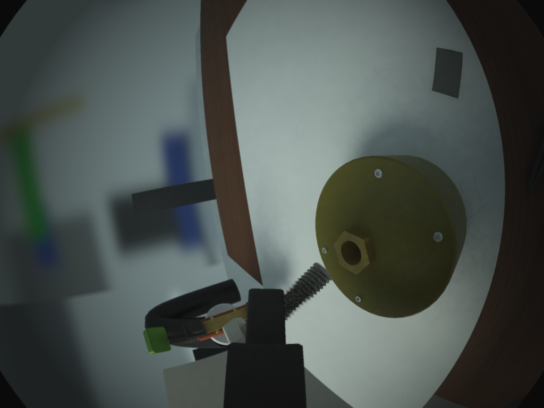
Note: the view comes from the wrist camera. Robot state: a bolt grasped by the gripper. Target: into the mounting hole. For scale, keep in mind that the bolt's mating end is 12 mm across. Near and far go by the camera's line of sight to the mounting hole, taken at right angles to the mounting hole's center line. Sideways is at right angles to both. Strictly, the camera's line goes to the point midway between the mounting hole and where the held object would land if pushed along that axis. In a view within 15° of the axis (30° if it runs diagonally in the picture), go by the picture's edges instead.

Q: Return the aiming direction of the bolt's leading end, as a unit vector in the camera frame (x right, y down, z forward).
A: [0.76, -0.61, 0.24]
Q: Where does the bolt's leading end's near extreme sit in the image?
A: [327, 270]
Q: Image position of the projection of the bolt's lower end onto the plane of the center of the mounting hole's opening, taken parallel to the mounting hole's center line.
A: [349, 256]
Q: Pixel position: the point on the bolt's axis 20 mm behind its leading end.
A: [291, 300]
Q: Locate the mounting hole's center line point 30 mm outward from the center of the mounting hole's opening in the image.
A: [305, 277]
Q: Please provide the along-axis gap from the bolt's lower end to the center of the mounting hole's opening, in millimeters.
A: 18.2
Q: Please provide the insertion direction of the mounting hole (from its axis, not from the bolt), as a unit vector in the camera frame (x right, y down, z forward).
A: [0.86, -0.19, 0.47]
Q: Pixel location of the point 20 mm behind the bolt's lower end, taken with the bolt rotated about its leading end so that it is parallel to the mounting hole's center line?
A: [288, 288]
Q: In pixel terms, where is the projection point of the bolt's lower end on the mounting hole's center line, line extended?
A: [325, 267]
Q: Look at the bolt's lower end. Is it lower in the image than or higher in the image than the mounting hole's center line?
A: lower
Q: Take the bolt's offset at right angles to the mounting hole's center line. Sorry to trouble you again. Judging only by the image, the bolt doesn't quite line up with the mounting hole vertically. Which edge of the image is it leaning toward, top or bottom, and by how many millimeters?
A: Bottom, 1.2 mm
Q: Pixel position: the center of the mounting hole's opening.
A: [350, 253]
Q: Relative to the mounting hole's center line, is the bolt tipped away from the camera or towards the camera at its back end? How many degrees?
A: 23° away
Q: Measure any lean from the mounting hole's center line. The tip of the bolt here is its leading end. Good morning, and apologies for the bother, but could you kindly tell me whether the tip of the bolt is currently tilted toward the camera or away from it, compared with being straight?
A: Toward
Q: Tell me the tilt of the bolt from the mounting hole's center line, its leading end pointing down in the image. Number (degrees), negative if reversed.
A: -17
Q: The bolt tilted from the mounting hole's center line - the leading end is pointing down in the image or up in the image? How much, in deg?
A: 17° up
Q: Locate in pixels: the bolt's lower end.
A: [323, 270]
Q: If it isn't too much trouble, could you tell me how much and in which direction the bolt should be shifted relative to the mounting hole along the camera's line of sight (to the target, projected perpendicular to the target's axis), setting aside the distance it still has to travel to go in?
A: 2.4 mm toward the camera
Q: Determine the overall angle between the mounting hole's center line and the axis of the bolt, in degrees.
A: 28
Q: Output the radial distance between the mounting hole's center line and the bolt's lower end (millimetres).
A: 2.7
